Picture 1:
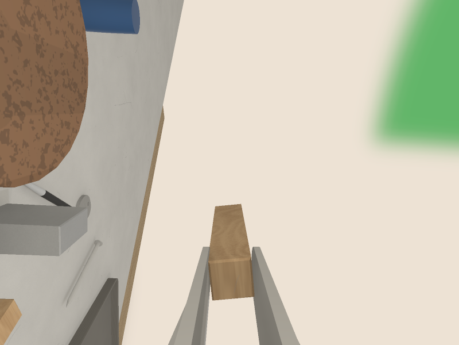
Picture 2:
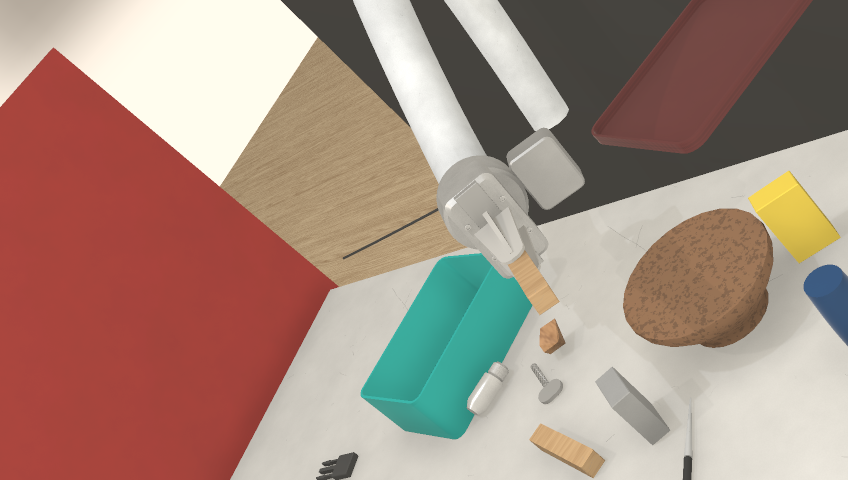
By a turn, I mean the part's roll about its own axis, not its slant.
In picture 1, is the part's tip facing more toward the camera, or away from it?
away
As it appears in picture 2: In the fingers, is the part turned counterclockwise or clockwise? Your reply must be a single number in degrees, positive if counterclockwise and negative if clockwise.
-5.6
